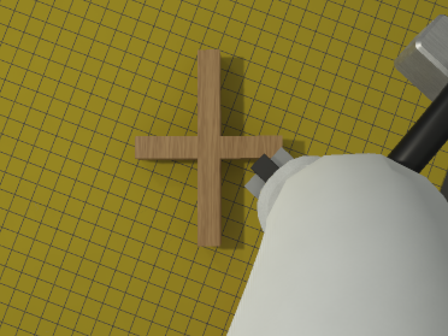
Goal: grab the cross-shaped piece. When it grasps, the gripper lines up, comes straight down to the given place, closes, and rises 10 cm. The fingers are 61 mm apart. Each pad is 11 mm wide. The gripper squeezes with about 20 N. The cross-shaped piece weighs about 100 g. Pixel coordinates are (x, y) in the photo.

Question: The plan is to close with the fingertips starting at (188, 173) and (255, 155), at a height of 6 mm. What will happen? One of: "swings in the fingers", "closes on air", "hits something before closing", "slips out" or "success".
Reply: hits something before closing
